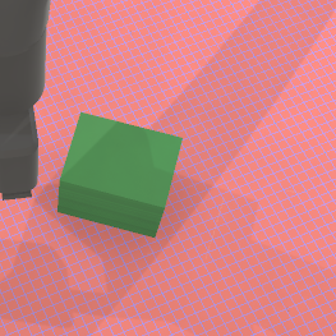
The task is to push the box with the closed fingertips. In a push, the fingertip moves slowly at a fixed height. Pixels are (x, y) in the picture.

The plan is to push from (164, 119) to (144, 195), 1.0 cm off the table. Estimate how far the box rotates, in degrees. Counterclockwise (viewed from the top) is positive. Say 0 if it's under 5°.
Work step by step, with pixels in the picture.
In the picture, it goes mostly down.
The center of mass is at (118, 175). Projected to the push's height, it's at (116, 186).
The push's line passes right of the center of mass.
Pushing down, right of the center of mass, turns it clockwise.
Answer: -54
